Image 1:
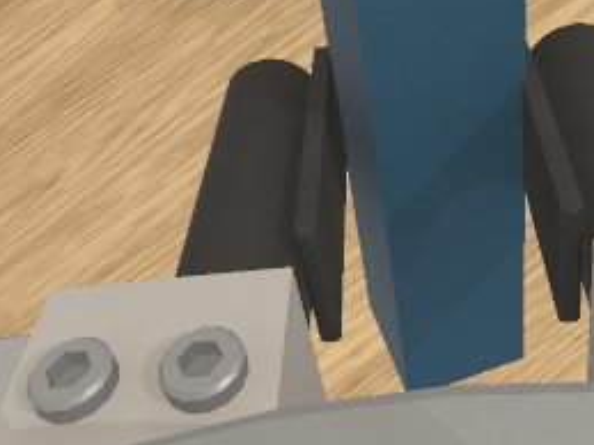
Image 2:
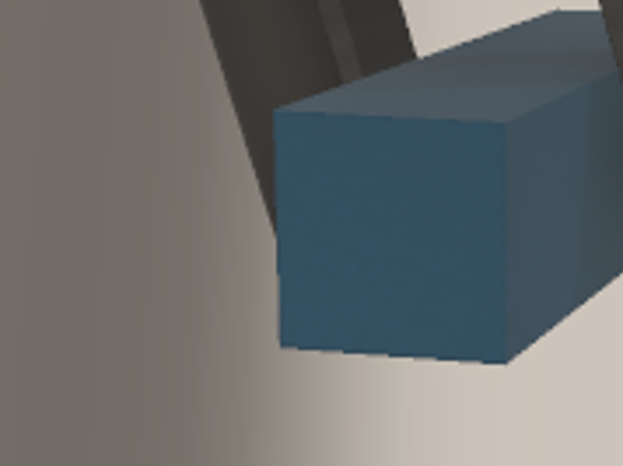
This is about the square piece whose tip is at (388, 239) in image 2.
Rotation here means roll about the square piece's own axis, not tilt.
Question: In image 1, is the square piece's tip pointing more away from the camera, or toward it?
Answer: away
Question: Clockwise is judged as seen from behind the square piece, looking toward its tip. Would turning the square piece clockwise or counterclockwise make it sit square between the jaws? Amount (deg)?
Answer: clockwise, 17.8 degrees
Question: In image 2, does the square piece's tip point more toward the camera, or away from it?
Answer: toward
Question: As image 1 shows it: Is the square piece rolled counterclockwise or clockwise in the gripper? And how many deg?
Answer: counterclockwise, 17.8 degrees
